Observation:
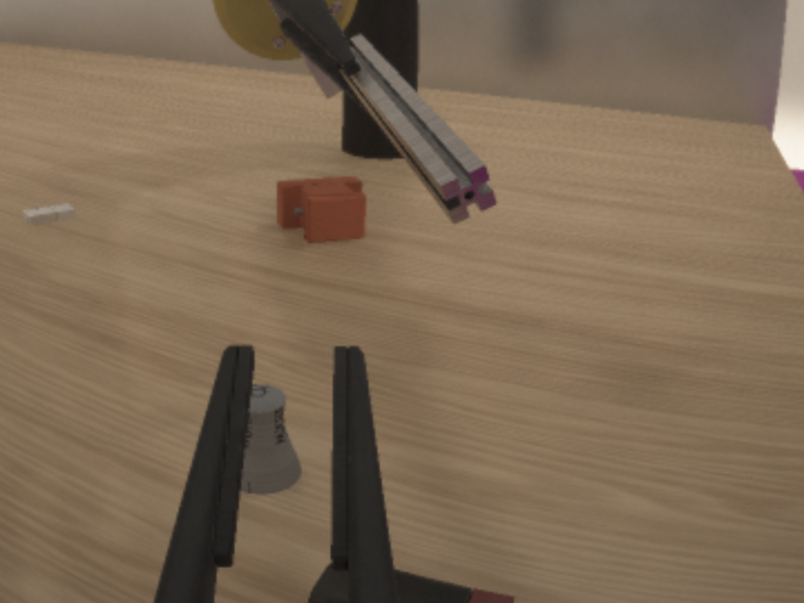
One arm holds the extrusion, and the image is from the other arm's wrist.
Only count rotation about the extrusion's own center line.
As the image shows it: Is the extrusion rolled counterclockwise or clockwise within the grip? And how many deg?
8.7° clockwise
